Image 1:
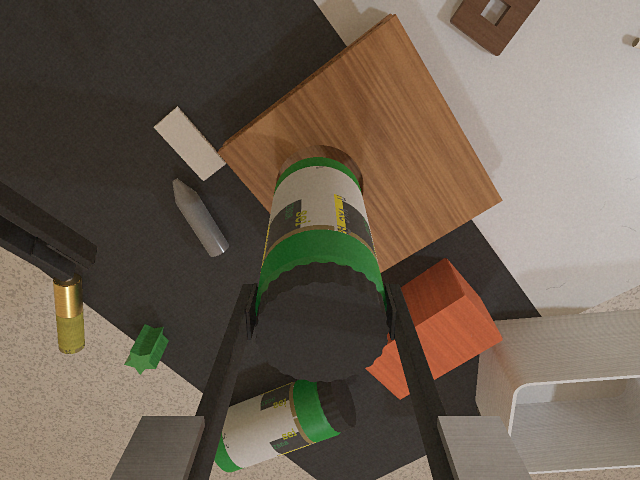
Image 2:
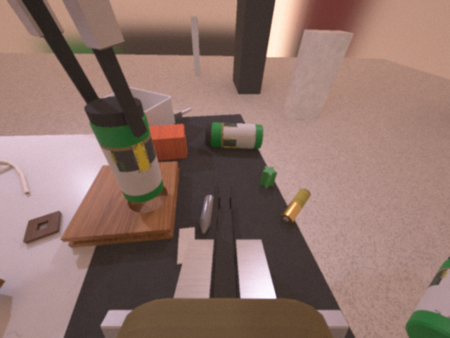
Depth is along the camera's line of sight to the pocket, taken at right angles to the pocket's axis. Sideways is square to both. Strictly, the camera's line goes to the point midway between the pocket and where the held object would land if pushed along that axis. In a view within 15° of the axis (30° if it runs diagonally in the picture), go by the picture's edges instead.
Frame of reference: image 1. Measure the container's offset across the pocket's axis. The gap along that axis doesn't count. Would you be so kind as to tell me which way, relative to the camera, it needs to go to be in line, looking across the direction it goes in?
Away from the camera

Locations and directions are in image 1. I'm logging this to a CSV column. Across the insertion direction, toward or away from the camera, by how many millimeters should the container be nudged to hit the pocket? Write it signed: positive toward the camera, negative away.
-1.6

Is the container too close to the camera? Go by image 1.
Yes.

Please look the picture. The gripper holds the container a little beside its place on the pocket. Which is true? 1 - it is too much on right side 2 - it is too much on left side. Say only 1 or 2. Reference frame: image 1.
2

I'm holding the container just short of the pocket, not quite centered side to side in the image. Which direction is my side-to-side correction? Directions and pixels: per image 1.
Rightward.

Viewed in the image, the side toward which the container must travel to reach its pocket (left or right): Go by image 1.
Right

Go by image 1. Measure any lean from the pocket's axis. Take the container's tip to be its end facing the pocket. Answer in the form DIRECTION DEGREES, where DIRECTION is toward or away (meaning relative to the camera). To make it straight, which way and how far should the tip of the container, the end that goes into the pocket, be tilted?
away 3

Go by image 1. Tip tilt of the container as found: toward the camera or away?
As found, the tip is tilted 3° toward the camera.
